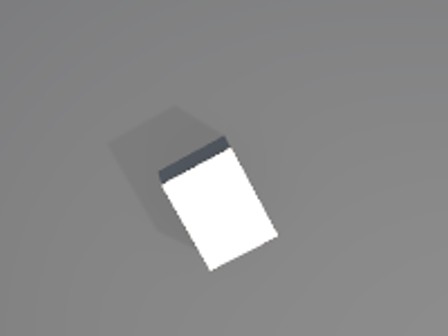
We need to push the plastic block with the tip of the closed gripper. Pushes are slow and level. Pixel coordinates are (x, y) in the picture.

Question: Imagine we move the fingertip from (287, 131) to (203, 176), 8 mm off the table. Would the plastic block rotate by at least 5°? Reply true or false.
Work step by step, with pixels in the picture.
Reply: In the picture, it goes mostly left.
The center of mass is at (217, 203).
The push's line passes above the center of mass.
Pushing left, above the center of mass, turns it counterclockwise.
Answer: true
